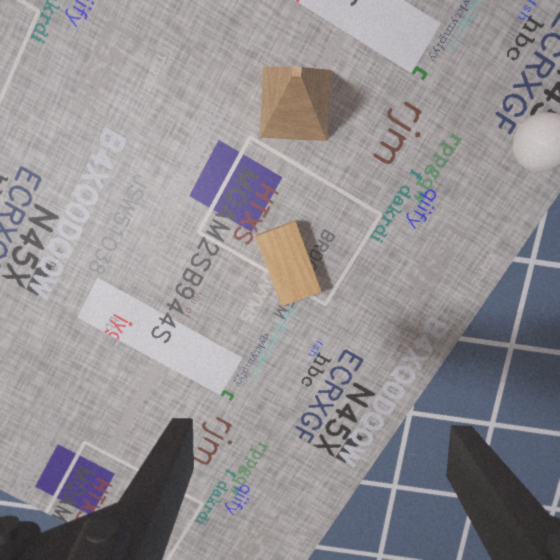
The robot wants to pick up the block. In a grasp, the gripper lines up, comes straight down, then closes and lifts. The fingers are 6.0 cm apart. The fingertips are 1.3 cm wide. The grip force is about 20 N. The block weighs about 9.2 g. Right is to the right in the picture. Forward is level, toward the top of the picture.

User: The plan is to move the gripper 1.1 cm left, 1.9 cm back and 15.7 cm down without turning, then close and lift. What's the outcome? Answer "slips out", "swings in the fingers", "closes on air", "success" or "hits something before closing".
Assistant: closes on air

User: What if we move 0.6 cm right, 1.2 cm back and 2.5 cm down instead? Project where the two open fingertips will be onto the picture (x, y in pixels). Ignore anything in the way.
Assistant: (232, 436) and (438, 441)

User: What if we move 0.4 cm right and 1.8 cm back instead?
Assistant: (212, 510) and (460, 517)

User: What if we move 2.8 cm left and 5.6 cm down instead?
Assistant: (147, 359) and (317, 363)

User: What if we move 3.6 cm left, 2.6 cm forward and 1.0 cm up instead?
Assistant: (6, 351) and (295, 357)
